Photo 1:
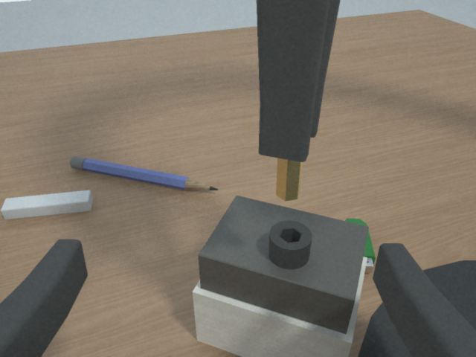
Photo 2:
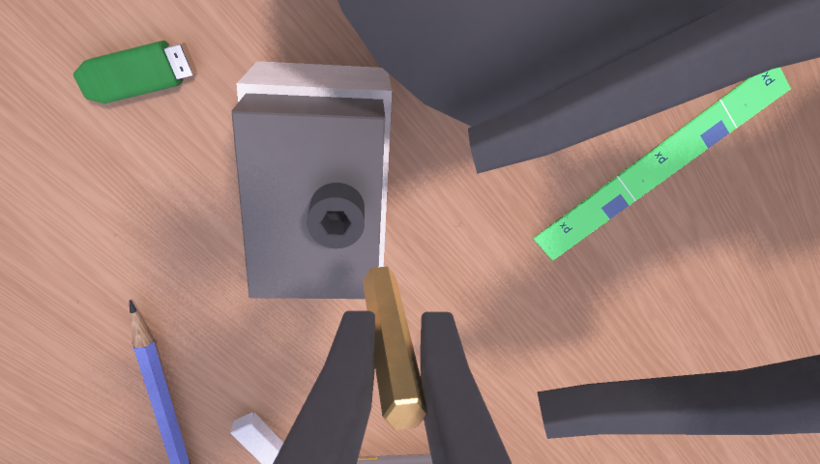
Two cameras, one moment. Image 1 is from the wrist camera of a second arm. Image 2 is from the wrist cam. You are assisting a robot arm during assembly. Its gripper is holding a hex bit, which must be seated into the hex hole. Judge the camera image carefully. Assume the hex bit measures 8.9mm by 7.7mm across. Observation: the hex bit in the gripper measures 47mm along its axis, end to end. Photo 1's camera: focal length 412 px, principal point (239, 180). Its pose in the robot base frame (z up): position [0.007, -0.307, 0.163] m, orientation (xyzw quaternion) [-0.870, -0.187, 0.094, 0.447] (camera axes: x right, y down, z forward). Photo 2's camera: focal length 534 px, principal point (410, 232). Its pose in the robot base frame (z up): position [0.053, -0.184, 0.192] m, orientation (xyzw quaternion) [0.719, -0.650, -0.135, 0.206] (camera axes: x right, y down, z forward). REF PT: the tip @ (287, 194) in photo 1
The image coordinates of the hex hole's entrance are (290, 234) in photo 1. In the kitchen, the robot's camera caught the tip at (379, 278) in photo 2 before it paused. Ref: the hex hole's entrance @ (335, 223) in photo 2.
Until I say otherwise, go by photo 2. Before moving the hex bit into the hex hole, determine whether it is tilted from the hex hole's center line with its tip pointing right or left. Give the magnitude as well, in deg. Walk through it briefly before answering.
Tip at (379, 278)
30 mm back along its center line: (394, 354)
If it were straight, that would be at (382, 355)
The difference has a component of 11.7 px right
At about 4.66 px/mm, that's 11.7 / 4.66 = 2.5 mm
Its rear end leans asin(2.5 / 30) = 5° that way, so its tip points left
Answer: 5° left
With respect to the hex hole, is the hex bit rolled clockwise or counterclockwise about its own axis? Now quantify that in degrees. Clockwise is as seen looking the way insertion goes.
3° counterclockwise
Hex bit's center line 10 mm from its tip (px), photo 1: (289, 172)
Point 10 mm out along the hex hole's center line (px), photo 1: (292, 216)
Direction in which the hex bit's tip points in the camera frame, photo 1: [0.02, 0.76, 0.65]
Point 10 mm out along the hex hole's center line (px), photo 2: (334, 239)
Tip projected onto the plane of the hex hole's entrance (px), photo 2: (377, 224)
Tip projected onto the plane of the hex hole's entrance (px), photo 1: (282, 255)
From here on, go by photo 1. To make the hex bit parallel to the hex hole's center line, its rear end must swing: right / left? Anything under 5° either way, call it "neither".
neither
